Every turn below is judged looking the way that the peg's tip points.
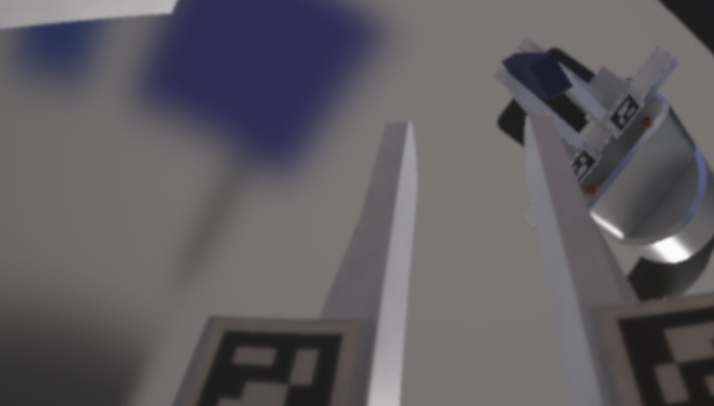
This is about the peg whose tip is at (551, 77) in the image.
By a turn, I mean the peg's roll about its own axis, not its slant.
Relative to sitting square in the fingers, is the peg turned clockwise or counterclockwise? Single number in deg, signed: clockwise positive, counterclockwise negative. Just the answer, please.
-19
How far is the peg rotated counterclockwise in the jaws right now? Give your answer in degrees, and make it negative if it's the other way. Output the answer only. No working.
19
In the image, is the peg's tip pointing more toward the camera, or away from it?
Toward
